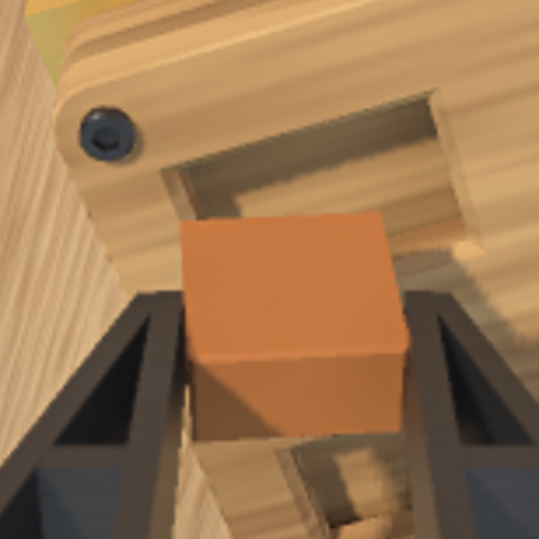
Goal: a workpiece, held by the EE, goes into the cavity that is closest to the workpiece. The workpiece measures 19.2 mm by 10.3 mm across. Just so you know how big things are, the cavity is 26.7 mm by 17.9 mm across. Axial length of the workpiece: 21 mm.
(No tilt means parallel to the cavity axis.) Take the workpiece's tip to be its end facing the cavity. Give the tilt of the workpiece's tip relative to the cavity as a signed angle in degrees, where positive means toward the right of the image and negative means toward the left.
-2°

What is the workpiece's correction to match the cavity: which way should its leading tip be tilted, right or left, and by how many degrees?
Right, 2 degrees

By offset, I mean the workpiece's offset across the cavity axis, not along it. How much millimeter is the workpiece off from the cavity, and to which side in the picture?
5 mm to the left

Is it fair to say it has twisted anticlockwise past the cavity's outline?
No

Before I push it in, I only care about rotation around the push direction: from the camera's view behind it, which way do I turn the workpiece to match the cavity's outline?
Counterclockwise

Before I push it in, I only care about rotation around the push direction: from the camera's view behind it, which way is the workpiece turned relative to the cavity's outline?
Clockwise

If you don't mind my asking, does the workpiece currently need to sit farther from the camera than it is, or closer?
farther

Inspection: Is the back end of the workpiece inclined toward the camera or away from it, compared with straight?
The back end is inclined 5° away from the camera.
